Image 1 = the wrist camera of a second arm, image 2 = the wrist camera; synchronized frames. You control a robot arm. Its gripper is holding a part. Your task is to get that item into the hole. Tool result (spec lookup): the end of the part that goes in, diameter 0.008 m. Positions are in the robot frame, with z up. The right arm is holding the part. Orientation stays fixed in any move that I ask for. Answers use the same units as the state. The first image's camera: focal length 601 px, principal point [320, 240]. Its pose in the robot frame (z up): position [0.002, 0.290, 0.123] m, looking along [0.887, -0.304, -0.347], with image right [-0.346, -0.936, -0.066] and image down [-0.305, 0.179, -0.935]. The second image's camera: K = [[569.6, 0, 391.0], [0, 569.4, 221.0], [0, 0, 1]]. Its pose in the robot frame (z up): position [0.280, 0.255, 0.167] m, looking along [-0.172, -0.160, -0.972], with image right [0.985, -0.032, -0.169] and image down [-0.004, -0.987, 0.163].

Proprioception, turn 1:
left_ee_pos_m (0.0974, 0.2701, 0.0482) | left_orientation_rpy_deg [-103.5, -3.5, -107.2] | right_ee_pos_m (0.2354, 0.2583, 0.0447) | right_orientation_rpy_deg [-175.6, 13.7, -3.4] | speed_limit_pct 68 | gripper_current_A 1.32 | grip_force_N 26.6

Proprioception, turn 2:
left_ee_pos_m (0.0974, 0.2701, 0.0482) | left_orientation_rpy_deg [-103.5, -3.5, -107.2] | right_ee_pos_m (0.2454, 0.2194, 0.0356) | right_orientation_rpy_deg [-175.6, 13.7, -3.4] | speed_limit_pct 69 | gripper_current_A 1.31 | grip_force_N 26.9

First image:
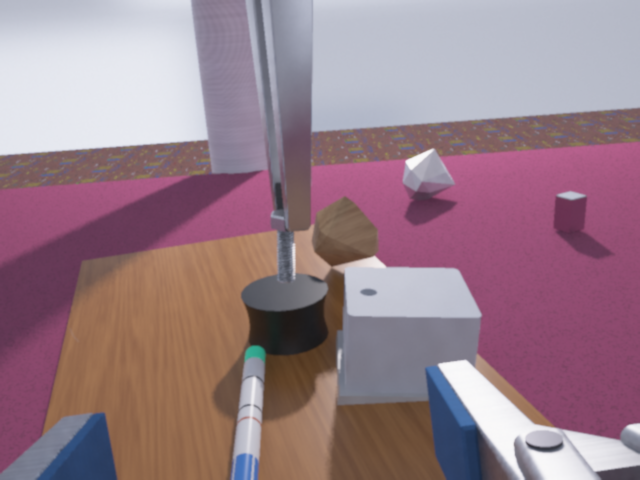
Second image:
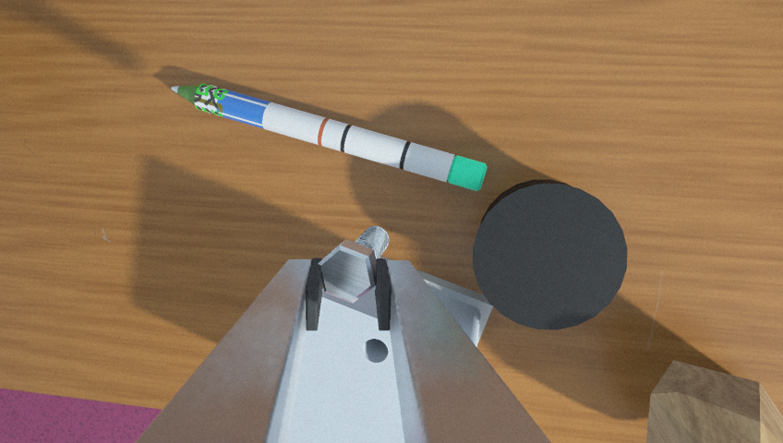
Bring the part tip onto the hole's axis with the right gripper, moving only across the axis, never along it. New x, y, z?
(0.2408, 0.1795, 0.0326)
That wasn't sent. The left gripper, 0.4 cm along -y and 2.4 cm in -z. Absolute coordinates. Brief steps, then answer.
Now at (0.0974, 0.2701, 0.0482)
Move by (0.0000, -0.0040, -0.0240)
x: 0.0974 + 0.0000 = 0.0974
y: 0.2701 - 0.0040 = 0.2661
z: 0.0482 - 0.0240 = 0.0242
So: (0.0974, 0.2661, 0.0242)
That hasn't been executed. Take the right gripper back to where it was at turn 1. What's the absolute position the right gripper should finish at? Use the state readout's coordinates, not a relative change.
(0.2354, 0.2583, 0.0447)
